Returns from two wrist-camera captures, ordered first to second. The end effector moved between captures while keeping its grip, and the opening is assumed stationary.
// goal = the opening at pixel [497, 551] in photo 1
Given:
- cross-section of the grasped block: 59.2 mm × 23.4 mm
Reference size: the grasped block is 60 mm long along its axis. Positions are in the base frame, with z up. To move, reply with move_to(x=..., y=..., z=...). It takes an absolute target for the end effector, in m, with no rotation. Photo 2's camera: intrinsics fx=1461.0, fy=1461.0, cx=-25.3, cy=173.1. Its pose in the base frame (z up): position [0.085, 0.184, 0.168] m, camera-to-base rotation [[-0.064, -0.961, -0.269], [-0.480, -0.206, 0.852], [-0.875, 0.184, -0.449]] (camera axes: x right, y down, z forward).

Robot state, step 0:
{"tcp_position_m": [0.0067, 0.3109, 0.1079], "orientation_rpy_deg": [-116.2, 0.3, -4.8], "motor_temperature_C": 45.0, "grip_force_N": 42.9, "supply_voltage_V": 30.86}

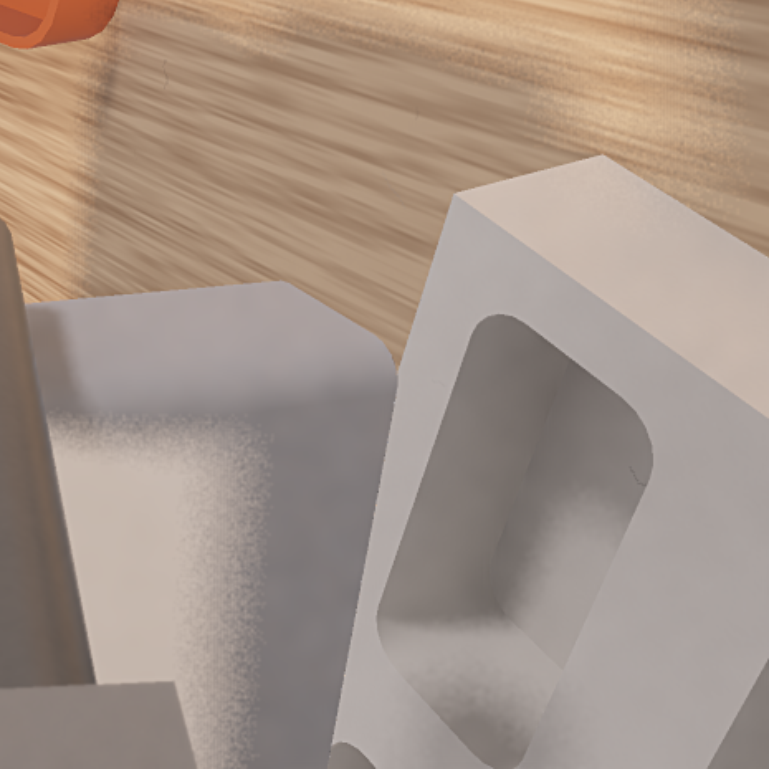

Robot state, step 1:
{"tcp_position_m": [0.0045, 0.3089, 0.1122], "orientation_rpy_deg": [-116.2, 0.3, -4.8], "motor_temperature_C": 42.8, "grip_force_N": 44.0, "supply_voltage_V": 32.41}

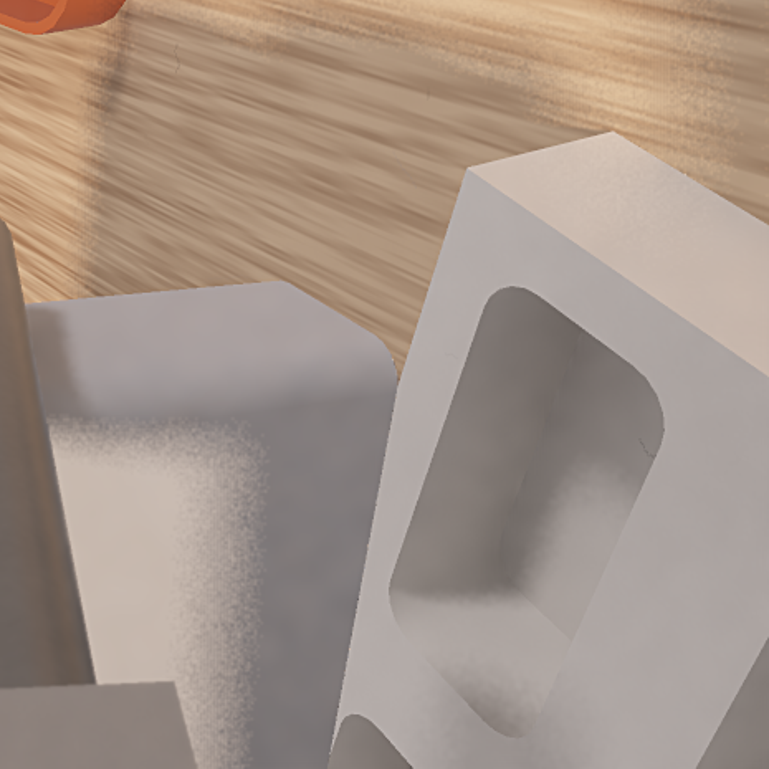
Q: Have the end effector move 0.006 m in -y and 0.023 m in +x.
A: move_to(x=0.0275, y=0.3029, z=0.1122)
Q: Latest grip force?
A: 44.0 N
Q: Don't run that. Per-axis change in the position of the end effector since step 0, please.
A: [-0.0022, -0.0020, 0.0043]
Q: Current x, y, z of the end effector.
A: [0.0045, 0.3089, 0.1122]
